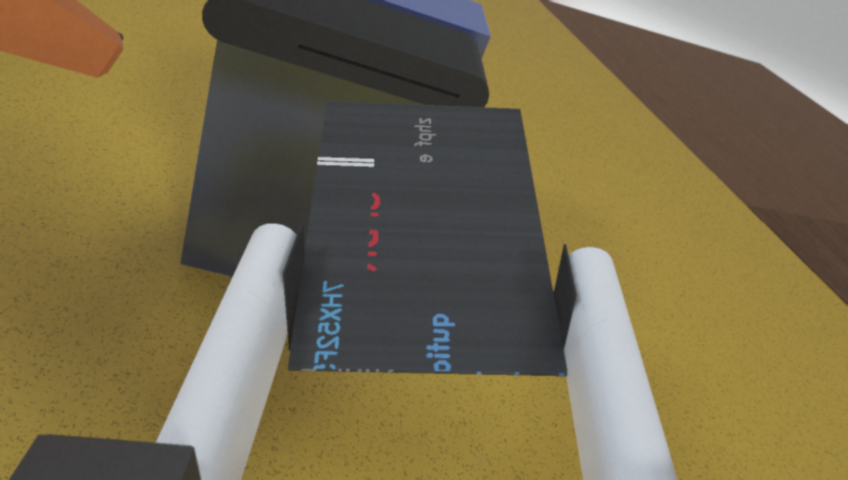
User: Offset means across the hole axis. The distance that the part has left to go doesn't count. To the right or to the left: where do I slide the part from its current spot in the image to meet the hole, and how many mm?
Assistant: To the left, 13.4 mm
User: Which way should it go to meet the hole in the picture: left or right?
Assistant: Left
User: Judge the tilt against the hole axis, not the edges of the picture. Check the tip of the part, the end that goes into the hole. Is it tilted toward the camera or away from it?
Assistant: Toward the camera
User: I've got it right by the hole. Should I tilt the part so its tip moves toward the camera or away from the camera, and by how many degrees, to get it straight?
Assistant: Tip away from the camera, 12°
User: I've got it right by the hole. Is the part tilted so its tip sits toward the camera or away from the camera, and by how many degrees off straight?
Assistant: Tip toward the camera, 12°
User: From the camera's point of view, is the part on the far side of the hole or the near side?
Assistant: The near side
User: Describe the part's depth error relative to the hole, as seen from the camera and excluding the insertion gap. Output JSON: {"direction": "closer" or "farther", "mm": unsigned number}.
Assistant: {"direction": "closer", "mm": 4.5}
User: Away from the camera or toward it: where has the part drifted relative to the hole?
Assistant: Toward it
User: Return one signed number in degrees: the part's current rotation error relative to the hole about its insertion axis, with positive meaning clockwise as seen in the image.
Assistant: -15
